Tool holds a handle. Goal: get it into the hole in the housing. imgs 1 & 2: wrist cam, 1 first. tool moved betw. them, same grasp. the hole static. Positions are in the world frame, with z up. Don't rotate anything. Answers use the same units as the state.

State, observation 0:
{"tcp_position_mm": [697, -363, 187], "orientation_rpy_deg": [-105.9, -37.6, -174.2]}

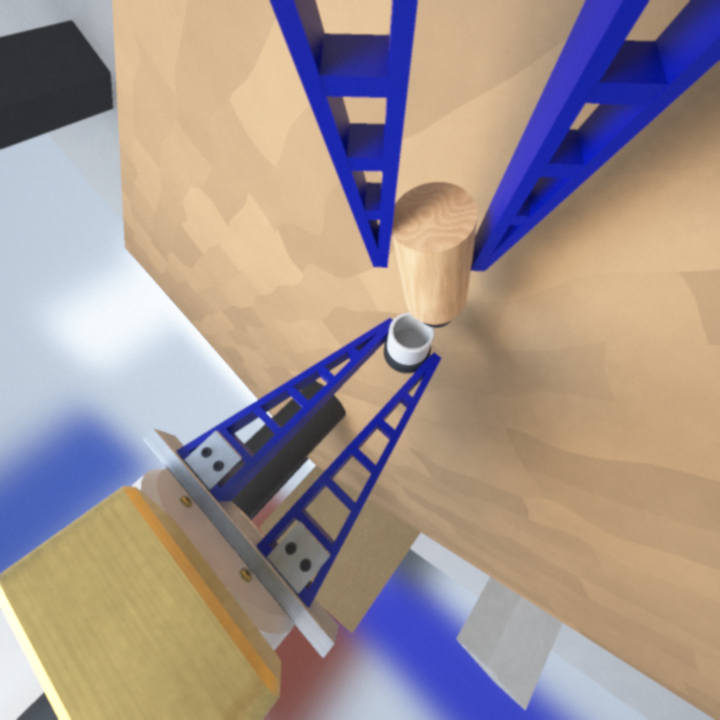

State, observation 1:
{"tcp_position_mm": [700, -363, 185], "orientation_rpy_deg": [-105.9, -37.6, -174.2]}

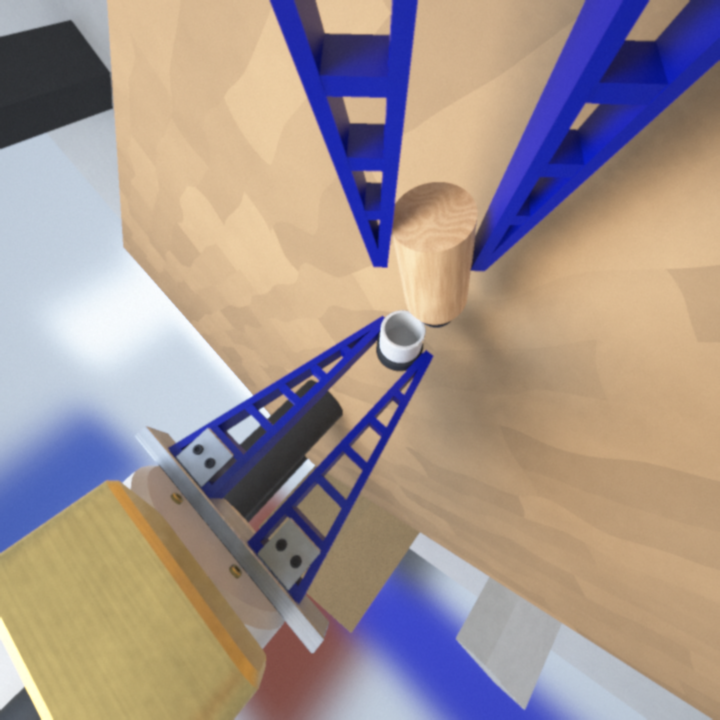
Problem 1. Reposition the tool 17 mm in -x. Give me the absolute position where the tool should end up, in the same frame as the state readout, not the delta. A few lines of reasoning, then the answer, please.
Now at [700, -363, 185]
Move by [-17, 0, 0]
x: 700 - 17 = 683
y: -363 + 0 = -363
z: 185 + 0 = 185
Answer: [683, -363, 185]
